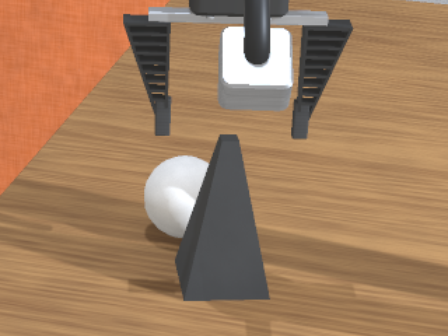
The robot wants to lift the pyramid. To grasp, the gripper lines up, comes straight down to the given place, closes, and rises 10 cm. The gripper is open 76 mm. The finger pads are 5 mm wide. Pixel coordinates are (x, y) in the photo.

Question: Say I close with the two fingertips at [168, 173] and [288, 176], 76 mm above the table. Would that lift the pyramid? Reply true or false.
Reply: true
